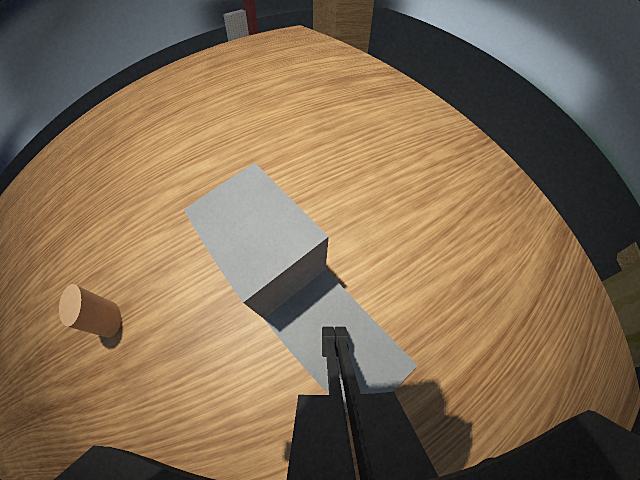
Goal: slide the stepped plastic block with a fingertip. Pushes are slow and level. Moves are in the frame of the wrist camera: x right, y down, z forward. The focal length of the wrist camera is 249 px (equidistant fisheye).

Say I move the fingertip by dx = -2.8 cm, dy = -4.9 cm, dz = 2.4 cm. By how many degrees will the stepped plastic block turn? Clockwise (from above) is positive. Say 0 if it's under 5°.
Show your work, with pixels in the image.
The push goes from [333, 336] to [291, 255].
In the image, it goes mostly up.
The center of mass is at [276, 267]. Projected to the push's height, it's at [277, 271].
The push's line passes right of the center of mass.
Pushing up, right of the center of mass, turns it counterclockwise.
Answer: -9

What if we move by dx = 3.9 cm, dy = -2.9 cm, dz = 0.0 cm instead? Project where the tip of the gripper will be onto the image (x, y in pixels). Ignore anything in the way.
[396, 289]
